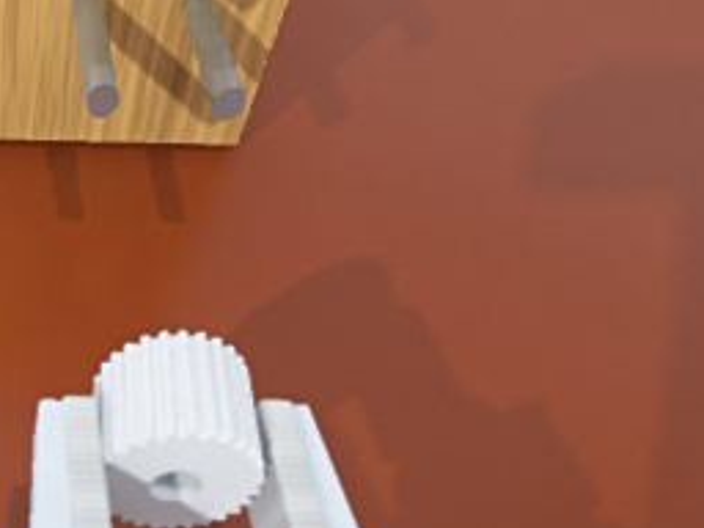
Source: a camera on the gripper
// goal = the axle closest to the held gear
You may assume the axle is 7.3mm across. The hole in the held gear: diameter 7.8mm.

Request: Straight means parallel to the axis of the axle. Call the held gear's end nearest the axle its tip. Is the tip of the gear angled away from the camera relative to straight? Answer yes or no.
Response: yes
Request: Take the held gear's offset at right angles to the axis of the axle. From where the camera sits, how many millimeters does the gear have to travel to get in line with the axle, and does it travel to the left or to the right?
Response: 3.1 mm, to the left
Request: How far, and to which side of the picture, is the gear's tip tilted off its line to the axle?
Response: 4° to the right
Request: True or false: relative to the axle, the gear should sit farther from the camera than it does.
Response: False
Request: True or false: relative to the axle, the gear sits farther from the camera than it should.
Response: True
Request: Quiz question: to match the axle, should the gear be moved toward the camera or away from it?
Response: Toward it
